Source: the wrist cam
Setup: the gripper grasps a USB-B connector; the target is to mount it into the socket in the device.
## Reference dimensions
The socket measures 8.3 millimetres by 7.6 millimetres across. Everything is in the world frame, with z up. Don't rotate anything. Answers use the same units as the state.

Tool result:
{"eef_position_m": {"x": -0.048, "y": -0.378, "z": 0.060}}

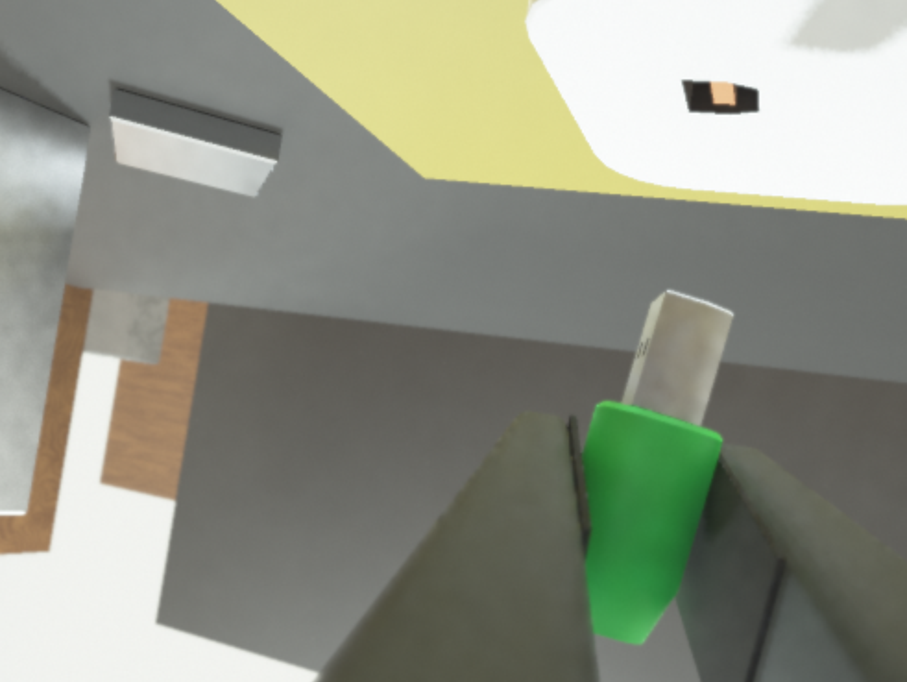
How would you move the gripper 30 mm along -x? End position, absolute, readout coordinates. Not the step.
{"x": -0.078, "y": -0.378, "z": 0.060}
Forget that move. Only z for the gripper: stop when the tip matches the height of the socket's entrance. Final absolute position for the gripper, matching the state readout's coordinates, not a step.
{"x": -0.048, "y": -0.378, "z": 0.038}
